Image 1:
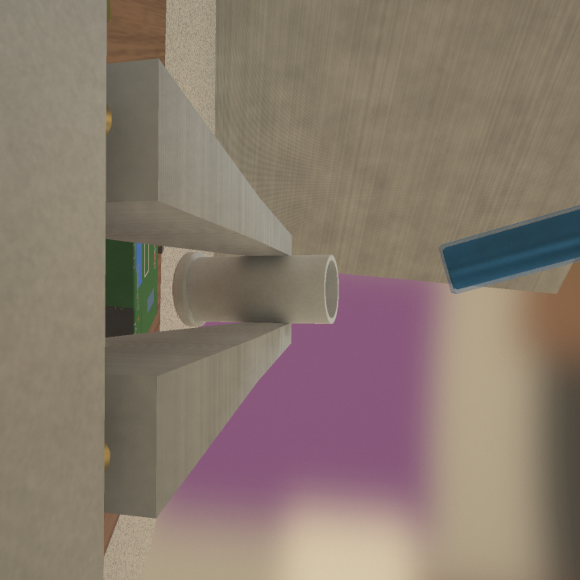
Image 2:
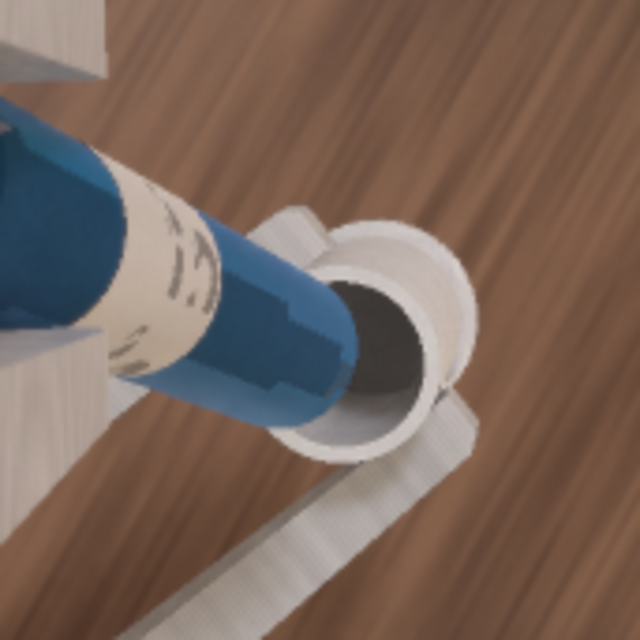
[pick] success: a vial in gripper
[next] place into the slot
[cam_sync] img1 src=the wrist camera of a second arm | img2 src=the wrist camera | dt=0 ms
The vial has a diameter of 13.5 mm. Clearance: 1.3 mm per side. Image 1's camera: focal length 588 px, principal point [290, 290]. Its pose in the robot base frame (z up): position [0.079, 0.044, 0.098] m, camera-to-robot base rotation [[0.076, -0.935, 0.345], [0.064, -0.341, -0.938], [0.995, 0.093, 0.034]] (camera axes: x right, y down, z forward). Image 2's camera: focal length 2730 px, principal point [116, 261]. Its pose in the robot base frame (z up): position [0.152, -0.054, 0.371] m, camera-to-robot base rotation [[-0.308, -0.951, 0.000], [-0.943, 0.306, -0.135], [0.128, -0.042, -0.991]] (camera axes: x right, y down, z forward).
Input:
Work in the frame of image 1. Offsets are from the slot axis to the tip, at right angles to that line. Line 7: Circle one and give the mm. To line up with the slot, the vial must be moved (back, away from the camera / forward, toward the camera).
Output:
Forward, toward the camera, 1.4 mm
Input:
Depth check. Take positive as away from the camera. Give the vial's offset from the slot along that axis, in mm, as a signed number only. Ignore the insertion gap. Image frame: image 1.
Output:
+1.4
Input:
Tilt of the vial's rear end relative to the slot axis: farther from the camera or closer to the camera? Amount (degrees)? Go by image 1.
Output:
farther, 2.0 degrees
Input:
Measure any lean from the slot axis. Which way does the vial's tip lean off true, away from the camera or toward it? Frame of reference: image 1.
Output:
Toward
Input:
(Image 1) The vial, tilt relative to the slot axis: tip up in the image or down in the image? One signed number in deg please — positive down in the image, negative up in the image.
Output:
15.5
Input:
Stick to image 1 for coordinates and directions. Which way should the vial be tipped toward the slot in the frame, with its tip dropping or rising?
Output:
rising
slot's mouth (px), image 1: [331, 289]
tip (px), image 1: [444, 270]
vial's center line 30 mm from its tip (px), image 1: [564, 237]
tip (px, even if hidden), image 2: [282, 350]
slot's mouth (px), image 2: [340, 364]
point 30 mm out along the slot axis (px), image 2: [306, 406]
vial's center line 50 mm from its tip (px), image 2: [92, 264]
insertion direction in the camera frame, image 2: [0.18, -0.08, 0.98]
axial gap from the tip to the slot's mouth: 30.0 mm
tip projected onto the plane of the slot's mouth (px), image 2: [319, 314]
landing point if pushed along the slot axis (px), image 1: [333, 271]
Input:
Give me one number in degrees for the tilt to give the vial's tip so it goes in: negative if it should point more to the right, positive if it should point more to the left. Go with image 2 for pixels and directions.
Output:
+8.4°
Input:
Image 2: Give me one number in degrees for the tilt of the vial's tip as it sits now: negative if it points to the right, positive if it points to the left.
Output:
-8.4°
